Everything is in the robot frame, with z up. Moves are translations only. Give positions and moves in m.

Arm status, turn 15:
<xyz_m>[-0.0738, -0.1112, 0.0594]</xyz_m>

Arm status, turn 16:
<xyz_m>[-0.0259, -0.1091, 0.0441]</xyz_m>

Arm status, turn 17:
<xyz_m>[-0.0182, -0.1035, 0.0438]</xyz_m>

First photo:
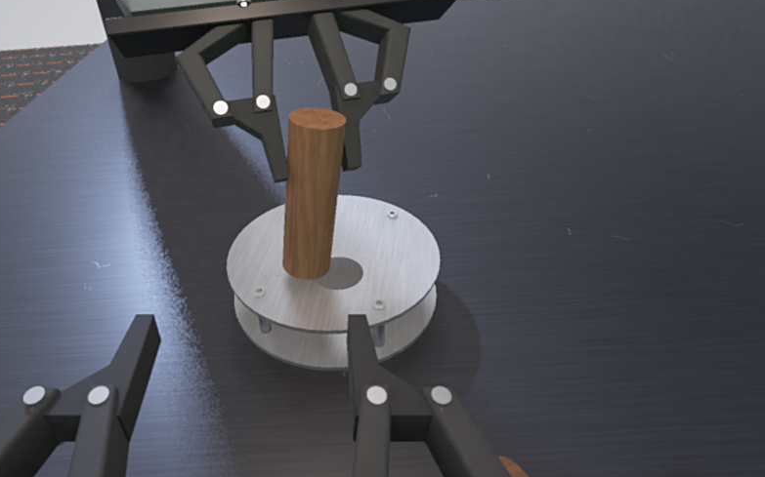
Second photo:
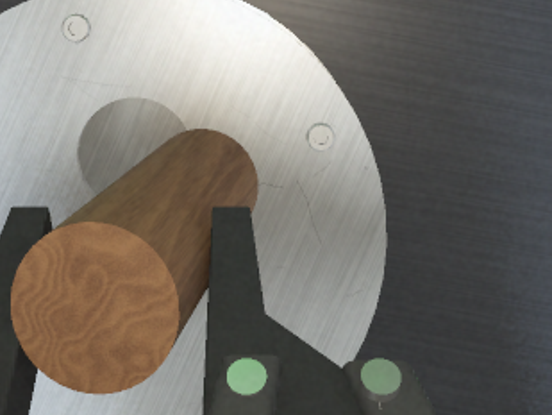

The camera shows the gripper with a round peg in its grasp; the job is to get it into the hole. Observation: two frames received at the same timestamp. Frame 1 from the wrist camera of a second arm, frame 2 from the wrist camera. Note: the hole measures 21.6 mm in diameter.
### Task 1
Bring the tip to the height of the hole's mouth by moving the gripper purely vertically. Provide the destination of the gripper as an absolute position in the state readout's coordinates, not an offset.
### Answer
[-0.0182, -0.1035, 0.0398]
